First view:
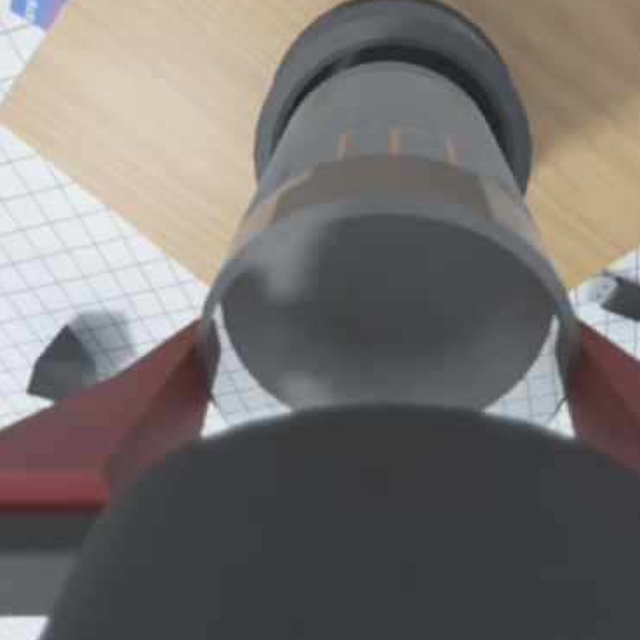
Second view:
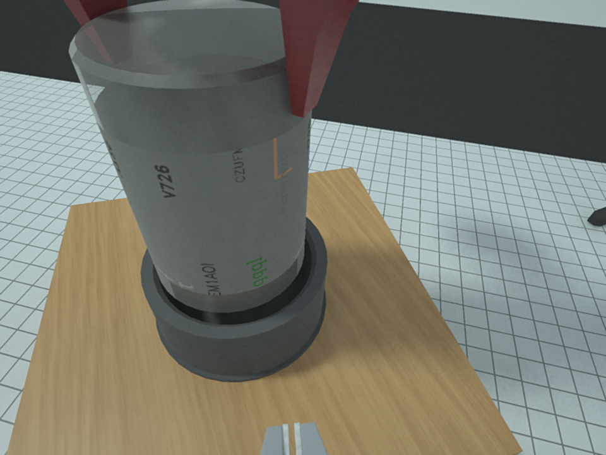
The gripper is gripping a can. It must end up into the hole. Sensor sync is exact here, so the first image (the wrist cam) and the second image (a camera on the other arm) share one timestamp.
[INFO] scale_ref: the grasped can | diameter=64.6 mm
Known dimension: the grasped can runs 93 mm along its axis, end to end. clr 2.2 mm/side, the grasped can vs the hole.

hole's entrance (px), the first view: (392, 173)
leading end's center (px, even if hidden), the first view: (387, 178)
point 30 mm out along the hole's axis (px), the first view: (393, 215)
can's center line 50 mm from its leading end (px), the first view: (387, 258)
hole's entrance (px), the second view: (236, 254)
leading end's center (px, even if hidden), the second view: (232, 252)
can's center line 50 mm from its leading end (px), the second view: (218, 160)
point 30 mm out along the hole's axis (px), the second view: (229, 205)
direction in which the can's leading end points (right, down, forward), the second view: [-0.03, 0.70, 0.71]
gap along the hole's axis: 0.16 cm
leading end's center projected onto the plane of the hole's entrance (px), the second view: (232, 254)
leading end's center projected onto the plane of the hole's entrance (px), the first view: (387, 176)
